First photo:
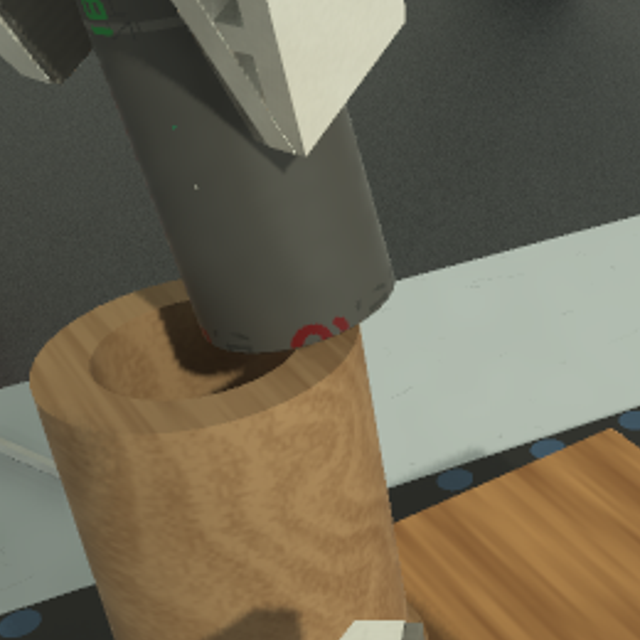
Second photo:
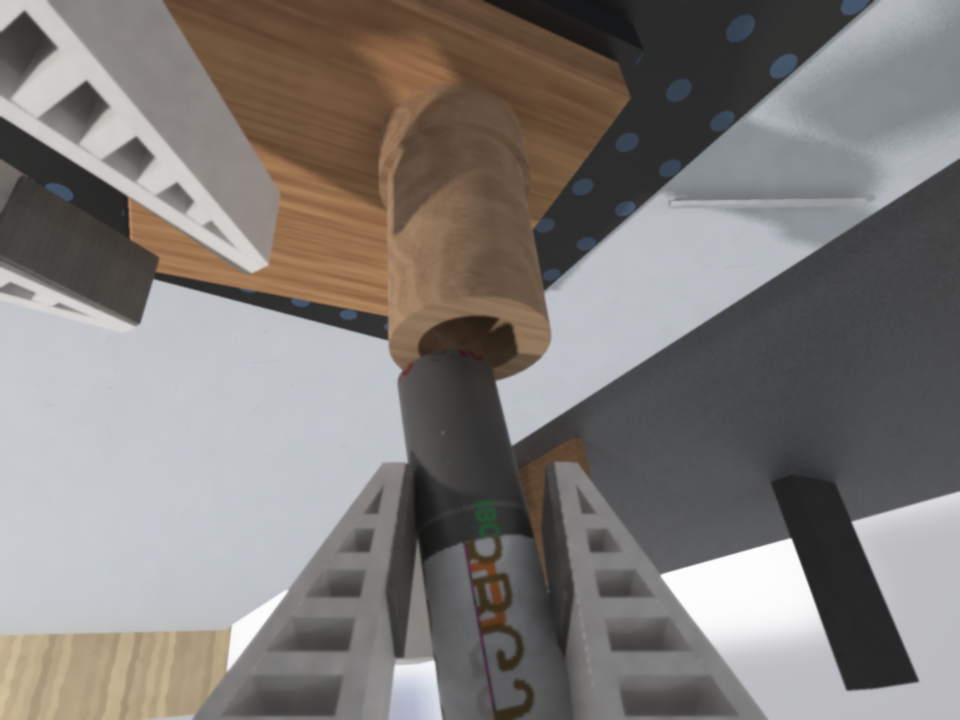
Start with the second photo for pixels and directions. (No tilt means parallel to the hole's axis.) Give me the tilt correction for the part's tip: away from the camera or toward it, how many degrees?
Toward the camera, 3°
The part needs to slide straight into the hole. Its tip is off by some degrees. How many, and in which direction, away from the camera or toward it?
3 degrees, away from the camera.
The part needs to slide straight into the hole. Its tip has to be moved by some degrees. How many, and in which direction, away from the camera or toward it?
3 degrees, toward the camera.
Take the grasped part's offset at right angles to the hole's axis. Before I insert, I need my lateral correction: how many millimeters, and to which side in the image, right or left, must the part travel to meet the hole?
6.0 mm, right
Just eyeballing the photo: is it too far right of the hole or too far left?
It's too far left.
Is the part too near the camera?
No
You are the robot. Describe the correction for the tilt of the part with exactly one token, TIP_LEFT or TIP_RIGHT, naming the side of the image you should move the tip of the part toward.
TIP_RIGHT
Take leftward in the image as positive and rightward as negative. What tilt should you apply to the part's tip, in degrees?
-6°
